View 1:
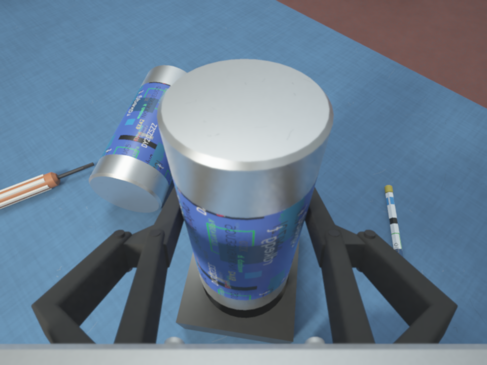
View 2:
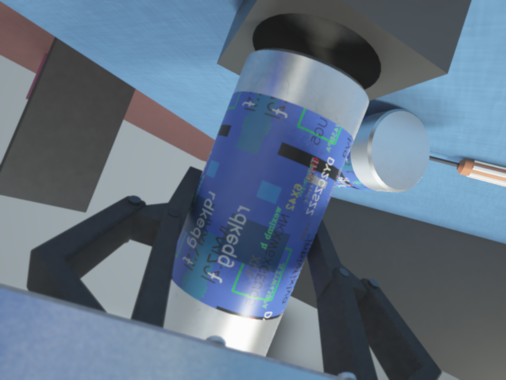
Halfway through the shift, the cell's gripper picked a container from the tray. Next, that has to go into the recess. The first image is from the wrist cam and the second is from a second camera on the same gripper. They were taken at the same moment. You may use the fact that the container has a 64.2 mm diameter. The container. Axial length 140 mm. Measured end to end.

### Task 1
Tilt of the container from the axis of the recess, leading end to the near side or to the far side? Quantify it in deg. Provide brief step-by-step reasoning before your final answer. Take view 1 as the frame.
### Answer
Leading end at [243, 264]
50 mm back along its center line: [244, 229]
If it were straight, that would be at [243, 239]
The difference has a component of 10.2 px to the far side
At about 1.59 px/mm, that's 10.2 / 1.59 = 6.4 mm
Its back end leans asin(6.4 / 50) = 7° that way, so its leading end points to the near side
Answer: near side, 7°
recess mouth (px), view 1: [245, 270]
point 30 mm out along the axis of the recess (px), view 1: [245, 258]
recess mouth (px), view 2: [313, 60]
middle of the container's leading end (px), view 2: [307, 81]
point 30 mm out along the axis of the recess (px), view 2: [293, 115]
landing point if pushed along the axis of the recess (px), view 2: [314, 62]
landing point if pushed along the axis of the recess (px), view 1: [244, 269]
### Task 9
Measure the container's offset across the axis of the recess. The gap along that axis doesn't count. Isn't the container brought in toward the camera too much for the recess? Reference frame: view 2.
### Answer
No
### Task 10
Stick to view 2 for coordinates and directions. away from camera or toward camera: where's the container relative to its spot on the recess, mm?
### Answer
away from camera, 1.6 mm
